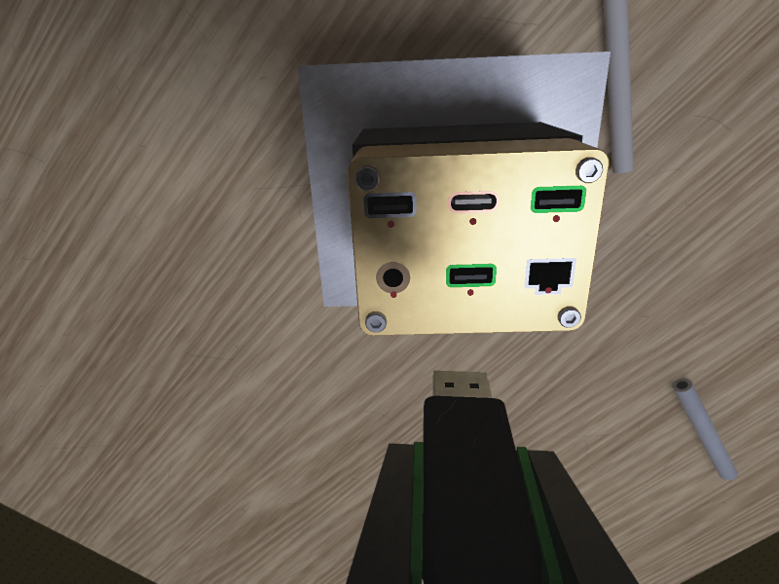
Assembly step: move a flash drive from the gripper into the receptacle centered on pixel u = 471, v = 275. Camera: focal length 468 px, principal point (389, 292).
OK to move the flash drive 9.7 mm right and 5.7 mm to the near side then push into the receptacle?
No. Tilt the flash drive's tail end 2.5 degrees right, pivoting on its tip. Turn it 2.0 degrees counterclockwise, as seen from its tail end. Then make that move, and slide it straight in.

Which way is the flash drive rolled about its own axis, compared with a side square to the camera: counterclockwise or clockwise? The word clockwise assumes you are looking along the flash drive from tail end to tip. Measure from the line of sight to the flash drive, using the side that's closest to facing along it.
Clockwise
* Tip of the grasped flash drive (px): (459, 379)
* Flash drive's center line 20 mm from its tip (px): (466, 439)
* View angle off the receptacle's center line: 24.3 degrees
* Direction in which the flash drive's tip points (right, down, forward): [0.07, -0.40, 0.91]
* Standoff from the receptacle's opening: 41.0 mm
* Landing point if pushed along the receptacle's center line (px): (444, 300)
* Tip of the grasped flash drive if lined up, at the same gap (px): (496, 348)
